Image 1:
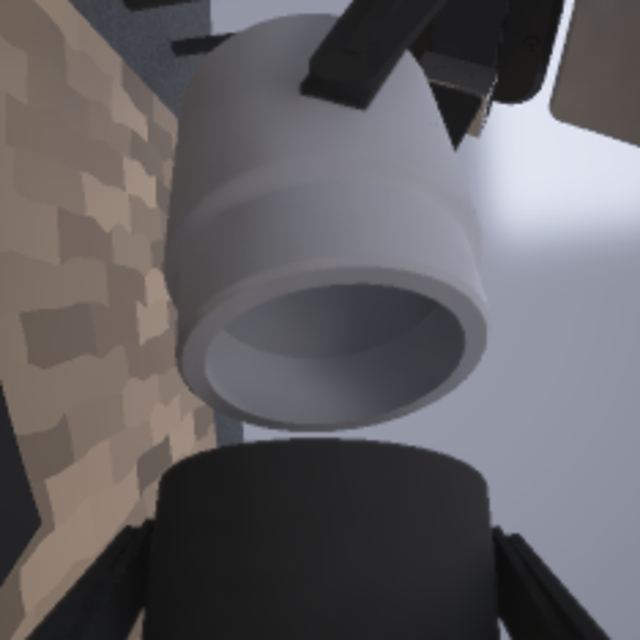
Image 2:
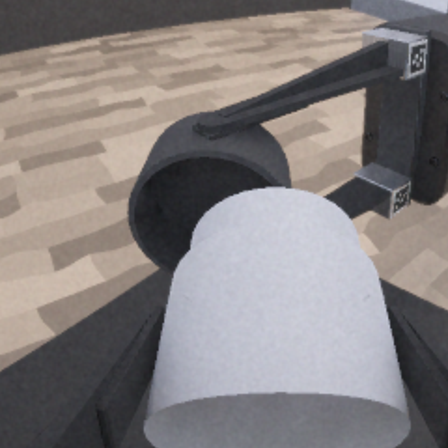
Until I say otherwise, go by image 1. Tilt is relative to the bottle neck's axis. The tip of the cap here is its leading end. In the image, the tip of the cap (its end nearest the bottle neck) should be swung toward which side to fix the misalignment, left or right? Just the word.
left

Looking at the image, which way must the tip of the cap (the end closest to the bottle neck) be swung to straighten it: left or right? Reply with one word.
left

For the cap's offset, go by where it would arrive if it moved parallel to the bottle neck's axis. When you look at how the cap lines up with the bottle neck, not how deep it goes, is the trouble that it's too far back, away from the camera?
Yes

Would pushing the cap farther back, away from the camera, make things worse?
Yes

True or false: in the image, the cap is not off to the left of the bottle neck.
False

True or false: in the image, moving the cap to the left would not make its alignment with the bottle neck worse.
False
